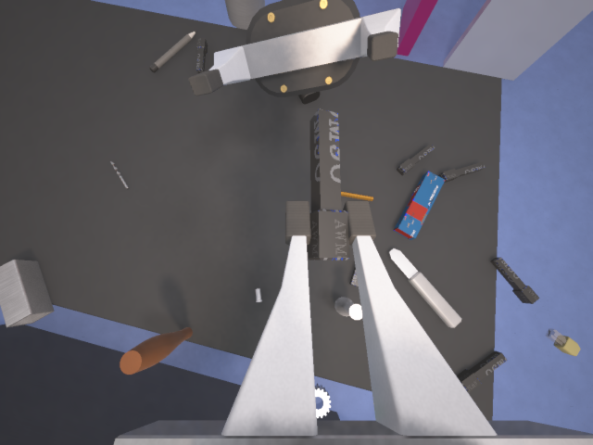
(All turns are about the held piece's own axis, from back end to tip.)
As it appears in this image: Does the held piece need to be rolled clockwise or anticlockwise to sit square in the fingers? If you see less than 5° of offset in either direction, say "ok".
anticlockwise
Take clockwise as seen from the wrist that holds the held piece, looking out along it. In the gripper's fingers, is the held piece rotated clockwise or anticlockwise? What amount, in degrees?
clockwise, 18°
